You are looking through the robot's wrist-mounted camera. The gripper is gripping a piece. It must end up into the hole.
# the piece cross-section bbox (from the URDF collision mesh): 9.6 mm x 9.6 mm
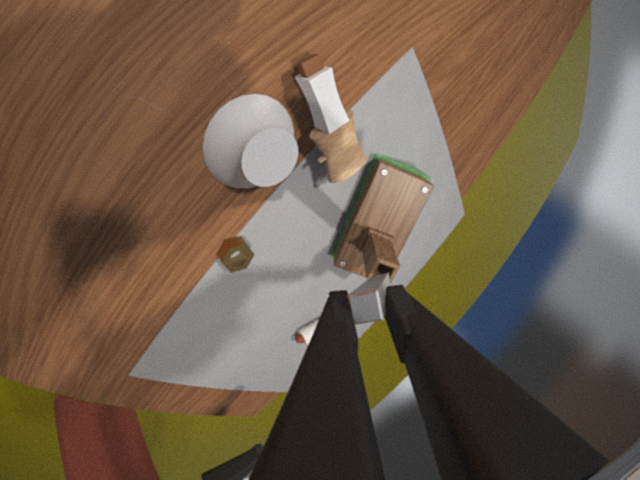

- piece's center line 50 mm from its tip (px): x=374, y=294
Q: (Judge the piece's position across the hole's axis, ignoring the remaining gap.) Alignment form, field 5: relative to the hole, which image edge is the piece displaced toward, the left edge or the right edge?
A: Left edge
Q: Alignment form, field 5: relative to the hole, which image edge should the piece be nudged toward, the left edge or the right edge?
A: Right edge
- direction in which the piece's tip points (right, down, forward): [0.25, 0.09, 0.96]
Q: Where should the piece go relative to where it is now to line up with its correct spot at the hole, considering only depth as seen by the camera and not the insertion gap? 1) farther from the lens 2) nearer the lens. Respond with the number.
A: 1
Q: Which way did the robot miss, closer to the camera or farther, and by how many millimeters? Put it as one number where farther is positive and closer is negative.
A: -2.2 mm
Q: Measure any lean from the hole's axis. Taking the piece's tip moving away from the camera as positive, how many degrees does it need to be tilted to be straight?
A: -28°
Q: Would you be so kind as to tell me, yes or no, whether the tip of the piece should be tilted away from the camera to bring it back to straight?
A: No
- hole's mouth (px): x=383, y=272
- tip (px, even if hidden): x=381, y=282
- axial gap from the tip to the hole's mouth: 13.7 mm
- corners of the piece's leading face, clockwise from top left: x=373, y=277, x=387, y=274, x=390, y=288, x=375, y=291
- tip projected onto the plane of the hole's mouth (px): x=378, y=271
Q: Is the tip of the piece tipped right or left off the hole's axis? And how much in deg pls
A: right, 4°
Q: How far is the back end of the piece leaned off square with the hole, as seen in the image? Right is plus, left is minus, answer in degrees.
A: -4°
